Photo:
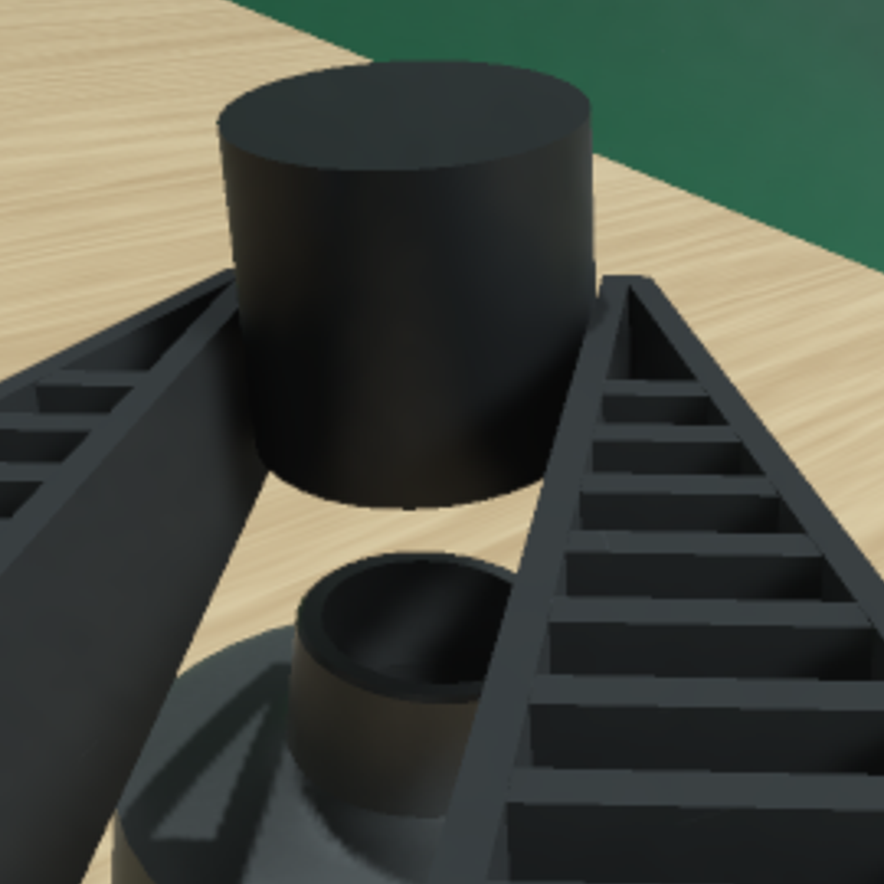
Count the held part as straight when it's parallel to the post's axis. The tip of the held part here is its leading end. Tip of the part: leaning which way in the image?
Right
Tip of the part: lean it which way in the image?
Left
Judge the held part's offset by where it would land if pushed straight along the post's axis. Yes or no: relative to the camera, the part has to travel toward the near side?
Yes
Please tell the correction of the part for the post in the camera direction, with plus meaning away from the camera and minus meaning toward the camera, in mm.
-4.2 mm
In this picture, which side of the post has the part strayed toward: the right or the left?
It has strayed toward the left.
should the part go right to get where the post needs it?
yes
